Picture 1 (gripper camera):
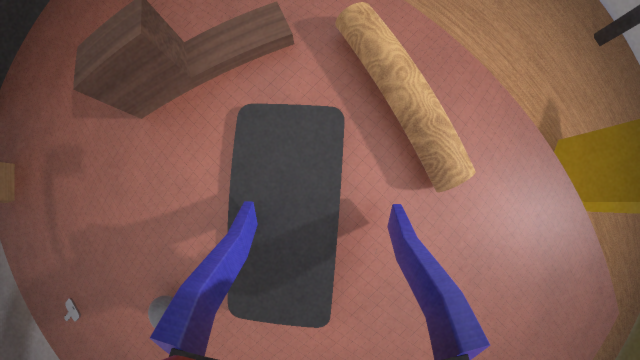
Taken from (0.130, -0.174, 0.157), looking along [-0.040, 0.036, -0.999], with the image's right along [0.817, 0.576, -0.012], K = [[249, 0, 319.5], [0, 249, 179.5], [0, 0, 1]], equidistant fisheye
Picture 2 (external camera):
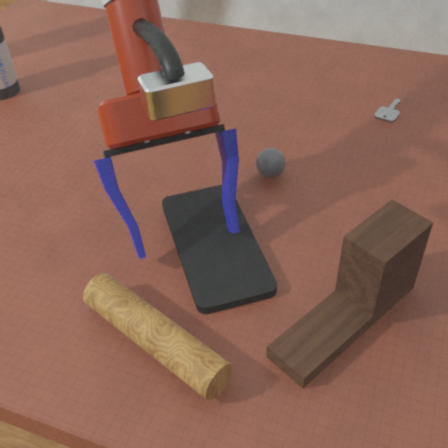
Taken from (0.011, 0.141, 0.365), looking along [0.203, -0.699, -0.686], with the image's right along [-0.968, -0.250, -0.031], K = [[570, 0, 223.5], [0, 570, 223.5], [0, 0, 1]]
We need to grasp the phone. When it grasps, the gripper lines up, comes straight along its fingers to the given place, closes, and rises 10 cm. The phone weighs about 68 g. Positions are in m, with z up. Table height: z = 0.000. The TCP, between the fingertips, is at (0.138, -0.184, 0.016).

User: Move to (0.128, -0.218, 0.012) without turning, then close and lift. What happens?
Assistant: It's held firmly, and lifts cleanly.

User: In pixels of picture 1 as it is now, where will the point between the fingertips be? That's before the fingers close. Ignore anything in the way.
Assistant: (277, 251)

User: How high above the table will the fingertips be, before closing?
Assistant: 0.012 m

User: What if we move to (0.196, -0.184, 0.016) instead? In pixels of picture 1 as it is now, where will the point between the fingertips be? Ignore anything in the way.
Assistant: (401, 269)
